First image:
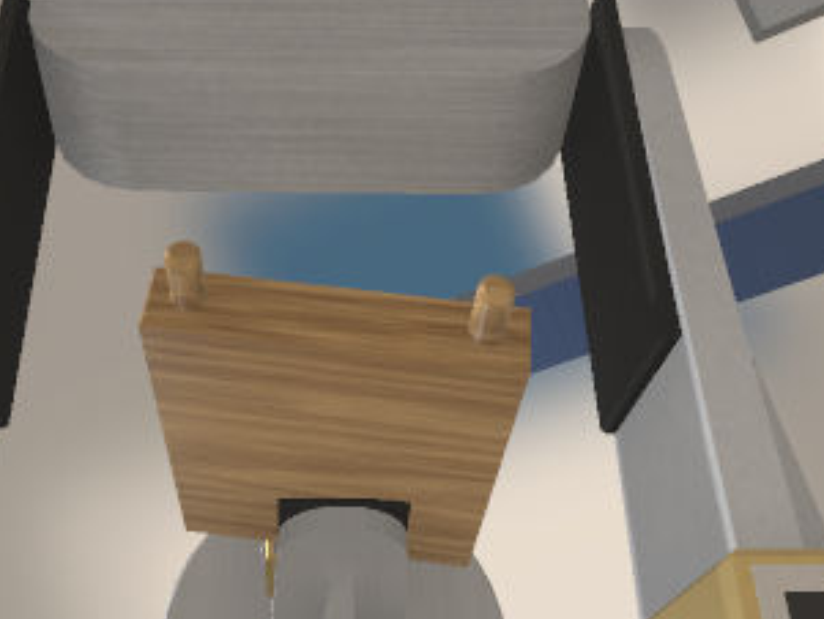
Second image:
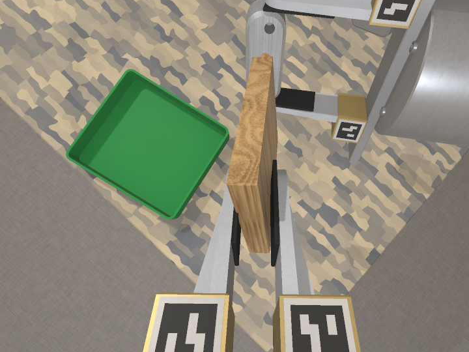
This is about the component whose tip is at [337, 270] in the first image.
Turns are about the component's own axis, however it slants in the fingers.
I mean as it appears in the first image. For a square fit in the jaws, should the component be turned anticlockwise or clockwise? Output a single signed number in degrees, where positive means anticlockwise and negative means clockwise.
7
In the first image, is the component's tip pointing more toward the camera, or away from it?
toward
